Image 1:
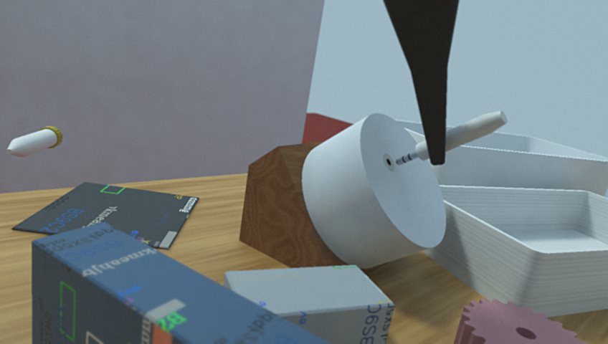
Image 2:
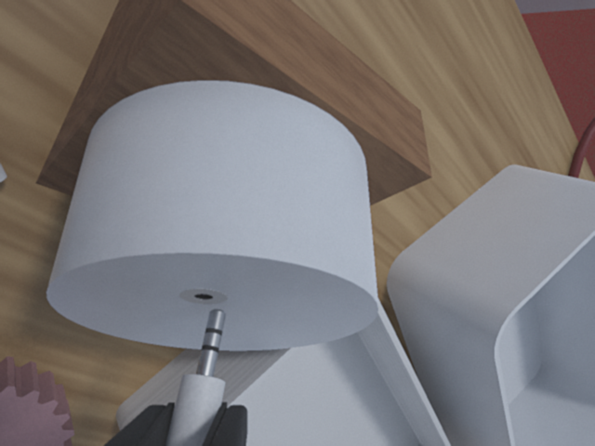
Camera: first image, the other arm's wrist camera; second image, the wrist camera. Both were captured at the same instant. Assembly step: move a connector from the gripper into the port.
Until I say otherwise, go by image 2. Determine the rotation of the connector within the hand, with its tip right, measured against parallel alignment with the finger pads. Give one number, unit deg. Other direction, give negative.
7
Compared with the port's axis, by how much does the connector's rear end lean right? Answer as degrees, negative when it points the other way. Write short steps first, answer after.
Tip at [218, 310]
20 mm back along its center line: [196, 412]
If it were straight, that would be at [209, 413]
The difference has a component of 12.9 px left
At about 5.35 px/mm, that's 12.9 / 5.35 = 2.4 mm
Its rear end leans asin(2.4 / 20) = 7° that way, so its tip points right
=> -7
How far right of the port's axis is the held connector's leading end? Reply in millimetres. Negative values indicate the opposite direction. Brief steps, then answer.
Tip at [218, 310], port at [203, 296]
Gap along the axis ≈ 1.7 mm
Pushed straight in, it lands at [219, 303]
Its miss has a component of 15.9 px right
Scale that way ≈ 4.86 px/mm
Offset = 15.9 / 4.86 = 3.3 mm
=> 3.3
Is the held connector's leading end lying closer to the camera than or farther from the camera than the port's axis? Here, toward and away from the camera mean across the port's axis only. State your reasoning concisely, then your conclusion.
Image 2: tip at [218, 310], port at [203, 296]
Image 1: tip at [397, 162], port at [388, 162]
Let g be the gap along the axis, d the offset away from image 2's camera, and s the offset to the right in image 2
s ≈ 3.3 mm
In image 2 it looks 2.8 mm out along the axis: 0.95 g + 0.31 d - 0.01 s = 2.8
In image 1 it looks 2.0 mm across the axis (down is positive): 0.9 d - 0.43 s = 2.0
Solving: g = 1.7 mm, d = 3.8 mm
=> farther
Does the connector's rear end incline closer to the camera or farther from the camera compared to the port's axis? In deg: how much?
closer, 1 deg
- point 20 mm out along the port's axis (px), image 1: [424, 144]
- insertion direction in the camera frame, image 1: [-0.70, 0.39, 0.59]
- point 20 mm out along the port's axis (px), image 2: [192, 401]
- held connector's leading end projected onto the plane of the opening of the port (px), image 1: [394, 163]
